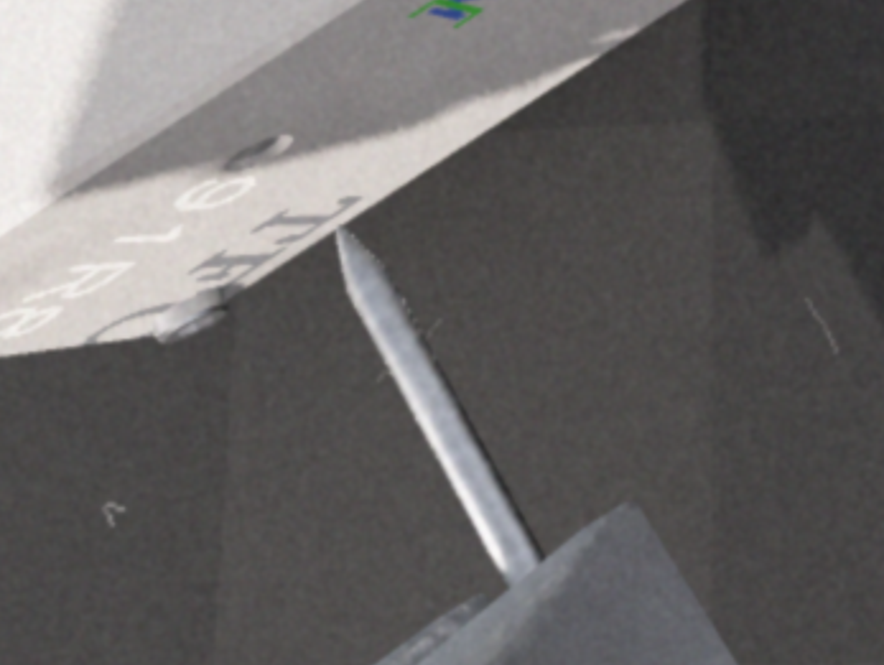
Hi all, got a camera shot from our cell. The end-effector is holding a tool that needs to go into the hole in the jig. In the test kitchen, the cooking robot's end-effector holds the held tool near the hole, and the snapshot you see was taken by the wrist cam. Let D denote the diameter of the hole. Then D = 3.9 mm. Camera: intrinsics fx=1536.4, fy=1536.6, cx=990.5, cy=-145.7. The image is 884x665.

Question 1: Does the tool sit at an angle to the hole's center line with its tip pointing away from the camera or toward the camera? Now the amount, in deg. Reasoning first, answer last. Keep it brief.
If it were straight, the tool would be seen about 75° from end-on
It's seen about 76° from end-on
Its rear end leans 76 - 75 = 1° away from the camera, so its tip points toward the camera
Answer: Toward, 1 deg

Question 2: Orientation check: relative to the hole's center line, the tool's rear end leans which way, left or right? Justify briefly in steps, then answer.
Tip at [338, 226]
20 mm back along its center line: [464, 458]
If it were straight, that would be at [454, 465]
The difference has a component of 12.2 px right
At about 15.25 px/mm, that's 12.2 / 15.25 = 0.8 mm
Its rear end leans asin(0.8 / 20) = 2° that way, so its tip points left
Answer: Right

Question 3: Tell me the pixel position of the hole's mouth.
[258, 153]

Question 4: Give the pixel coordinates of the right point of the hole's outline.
[283, 141]

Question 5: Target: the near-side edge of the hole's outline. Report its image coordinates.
[254, 146]

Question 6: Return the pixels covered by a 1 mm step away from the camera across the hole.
4.0

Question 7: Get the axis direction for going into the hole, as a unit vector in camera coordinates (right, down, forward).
[-0.53, -0.81, 0.25]

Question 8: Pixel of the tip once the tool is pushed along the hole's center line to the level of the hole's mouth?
[293, 134]

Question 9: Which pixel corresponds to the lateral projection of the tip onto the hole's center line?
[302, 246]
